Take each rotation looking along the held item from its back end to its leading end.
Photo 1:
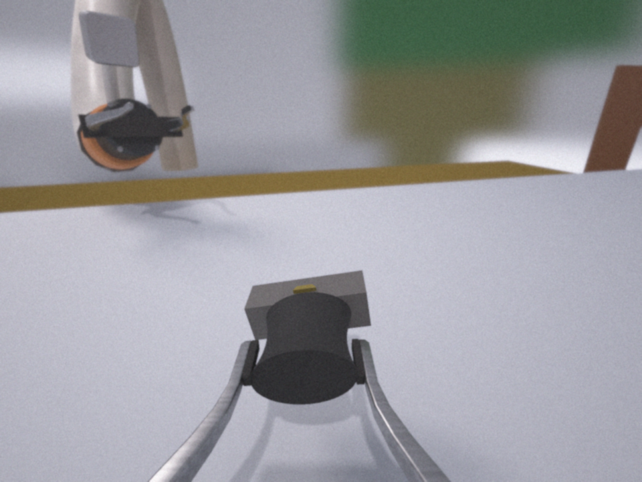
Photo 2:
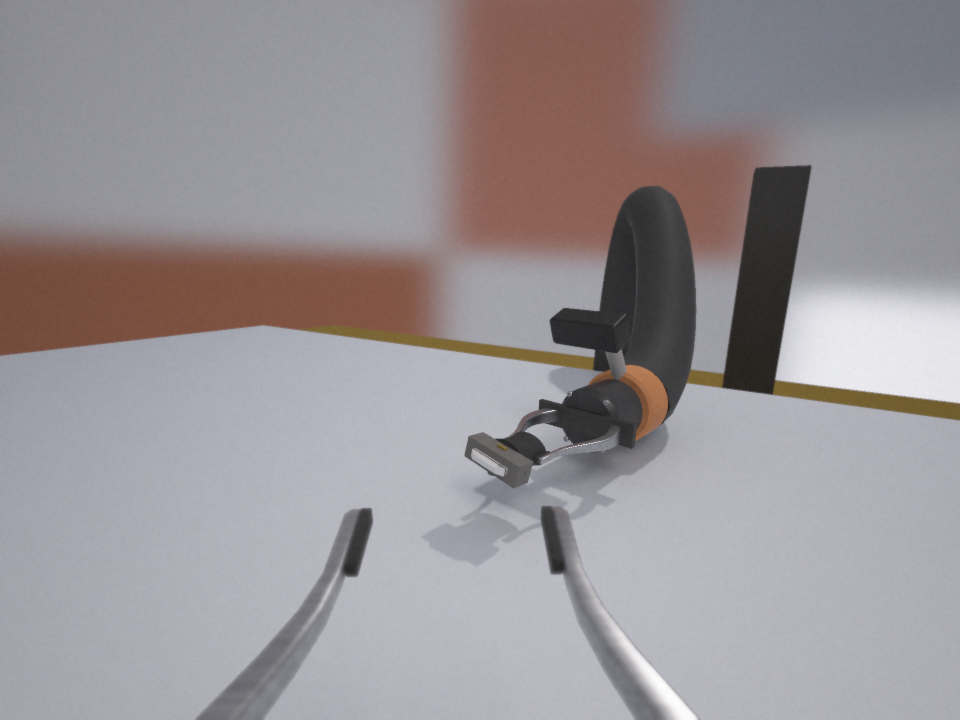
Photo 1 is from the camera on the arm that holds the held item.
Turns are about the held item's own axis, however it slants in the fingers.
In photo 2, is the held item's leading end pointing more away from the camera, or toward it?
toward
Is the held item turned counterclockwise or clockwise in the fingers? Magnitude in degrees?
10 deg counterclockwise
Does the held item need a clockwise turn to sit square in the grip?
yes
